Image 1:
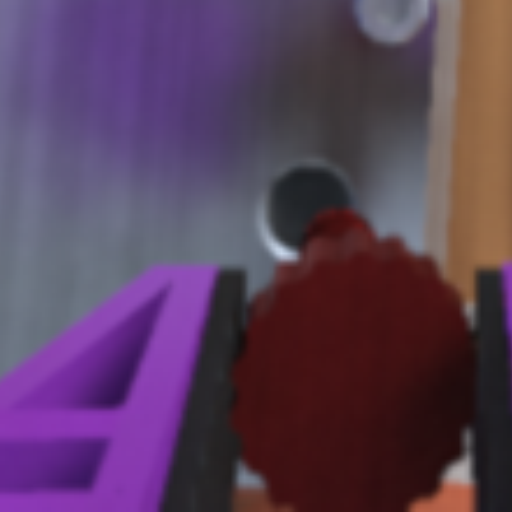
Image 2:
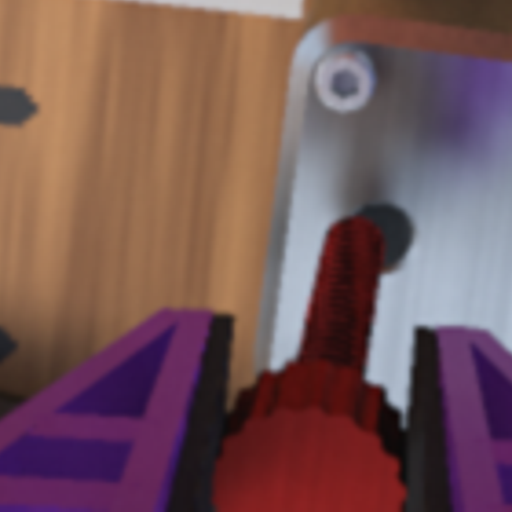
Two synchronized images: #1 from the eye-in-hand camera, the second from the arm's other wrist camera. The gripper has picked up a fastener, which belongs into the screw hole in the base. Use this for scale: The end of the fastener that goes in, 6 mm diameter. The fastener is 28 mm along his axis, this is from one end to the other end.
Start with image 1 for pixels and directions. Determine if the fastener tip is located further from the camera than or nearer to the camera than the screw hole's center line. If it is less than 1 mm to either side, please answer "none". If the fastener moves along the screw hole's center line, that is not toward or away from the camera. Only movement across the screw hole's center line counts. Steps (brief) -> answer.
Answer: Image 1: leading end at (338, 250), screw hole at (308, 211)
Image 2: leading end at (354, 242), screw hole at (379, 238)
Let g be the gap along the axis, d the offset away from image 1's camera, and s the offset to the right in image 1
s ≈ 2.2 mm
In image 1 it looks 2.6 mm out along the axis: 0.33 g + 0.94 d - 0.02 s = 2.6
In image 2 it looks 0.6 mm out along the axis: 0.51 g - 0.86 d + 0.03 s = 0.6
Solving: g = 3.6 mm, d = 1.5 mm
So: further

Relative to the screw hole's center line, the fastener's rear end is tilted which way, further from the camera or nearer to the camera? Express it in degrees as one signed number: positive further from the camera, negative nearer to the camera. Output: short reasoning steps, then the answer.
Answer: Leading end at (338, 250)
20 mm back along its center line: (351, 342)
If it were straight, that would be at (339, 379)
The difference has a component of 34.9 px nearer to the camera
At about 17.49 px/mm, that's 34.9 / 17.49 = 2.0 mm
Its rear end leans asin(2.0 / 20) = 6° that way, so its leading end points further from the camera
So: -6

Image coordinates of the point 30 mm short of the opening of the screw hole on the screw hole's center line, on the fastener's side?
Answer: (301, 406)

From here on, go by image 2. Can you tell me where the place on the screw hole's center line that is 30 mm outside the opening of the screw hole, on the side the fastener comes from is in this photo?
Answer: (353, 467)

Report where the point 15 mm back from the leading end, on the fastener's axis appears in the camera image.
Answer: (332, 361)

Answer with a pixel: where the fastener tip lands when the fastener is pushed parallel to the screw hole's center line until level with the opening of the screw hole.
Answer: (357, 221)

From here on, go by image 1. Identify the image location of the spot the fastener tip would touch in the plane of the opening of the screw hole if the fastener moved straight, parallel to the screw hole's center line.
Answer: (338, 231)

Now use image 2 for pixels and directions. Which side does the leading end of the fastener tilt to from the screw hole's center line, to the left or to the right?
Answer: right

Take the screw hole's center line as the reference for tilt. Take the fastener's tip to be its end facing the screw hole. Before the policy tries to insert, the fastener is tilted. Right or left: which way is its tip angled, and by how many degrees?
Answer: Right, 2 degrees
